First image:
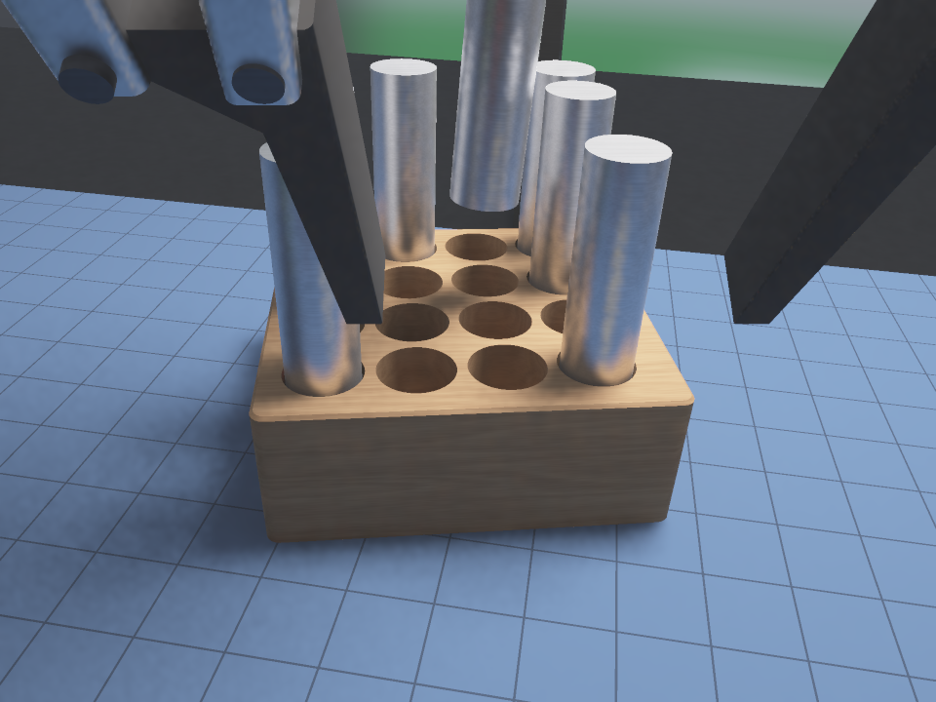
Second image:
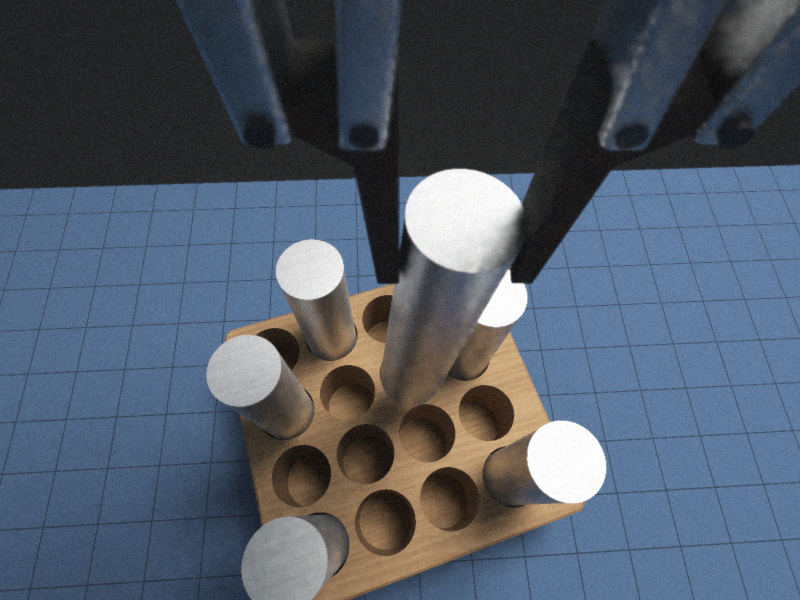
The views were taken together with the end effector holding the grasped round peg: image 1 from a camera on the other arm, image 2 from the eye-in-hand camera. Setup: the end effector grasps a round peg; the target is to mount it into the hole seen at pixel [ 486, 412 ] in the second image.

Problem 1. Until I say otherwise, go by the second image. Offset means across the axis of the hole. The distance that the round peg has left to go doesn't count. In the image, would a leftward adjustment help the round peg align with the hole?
No
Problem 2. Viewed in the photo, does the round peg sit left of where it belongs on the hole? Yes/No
Yes
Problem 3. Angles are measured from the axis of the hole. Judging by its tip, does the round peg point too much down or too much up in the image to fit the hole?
down
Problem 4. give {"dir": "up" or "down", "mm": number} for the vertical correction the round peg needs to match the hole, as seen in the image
{"dir": "down", "mm": 8.2}
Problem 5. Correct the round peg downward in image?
Yes
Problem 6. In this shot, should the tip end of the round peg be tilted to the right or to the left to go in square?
It should be tilted to the right.
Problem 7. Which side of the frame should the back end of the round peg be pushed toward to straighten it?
Left
